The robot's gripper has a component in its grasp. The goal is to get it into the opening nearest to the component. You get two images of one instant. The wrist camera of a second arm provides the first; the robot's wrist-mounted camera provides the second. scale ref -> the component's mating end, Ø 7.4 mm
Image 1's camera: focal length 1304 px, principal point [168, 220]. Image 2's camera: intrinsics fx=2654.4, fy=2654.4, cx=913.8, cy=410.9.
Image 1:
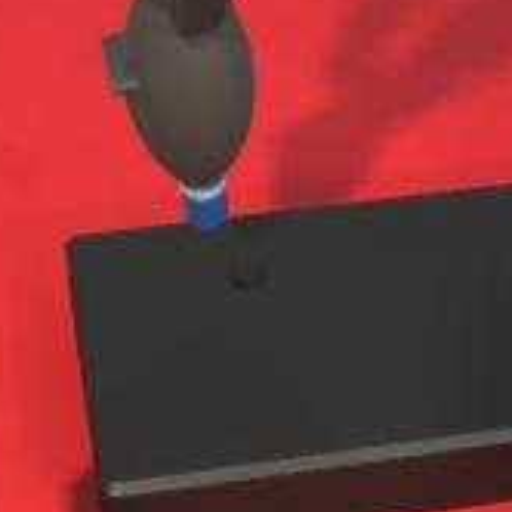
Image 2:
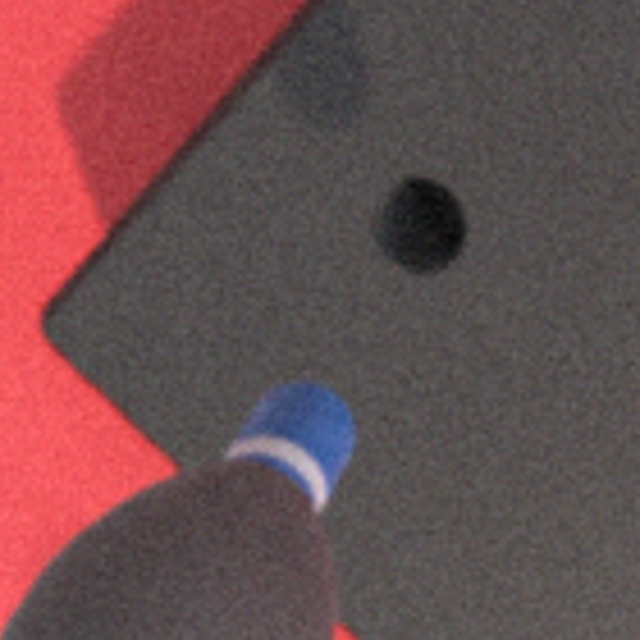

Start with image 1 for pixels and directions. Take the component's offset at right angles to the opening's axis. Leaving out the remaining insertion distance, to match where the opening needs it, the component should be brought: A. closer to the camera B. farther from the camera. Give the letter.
B
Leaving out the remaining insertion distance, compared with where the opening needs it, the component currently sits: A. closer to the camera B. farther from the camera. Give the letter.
A
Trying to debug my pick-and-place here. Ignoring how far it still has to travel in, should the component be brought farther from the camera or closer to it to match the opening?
Farther
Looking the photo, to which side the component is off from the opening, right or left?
Left
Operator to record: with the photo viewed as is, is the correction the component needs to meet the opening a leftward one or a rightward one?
Rightward
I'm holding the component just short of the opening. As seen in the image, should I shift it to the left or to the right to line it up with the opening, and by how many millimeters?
To the right, 7.1 mm
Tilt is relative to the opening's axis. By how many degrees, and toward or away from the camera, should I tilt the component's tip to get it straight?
14 degrees, toward the camera.
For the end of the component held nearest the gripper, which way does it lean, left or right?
left
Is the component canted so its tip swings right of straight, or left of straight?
Right
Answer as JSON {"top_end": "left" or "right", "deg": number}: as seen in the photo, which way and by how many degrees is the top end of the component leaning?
{"top_end": "left", "deg": 4}
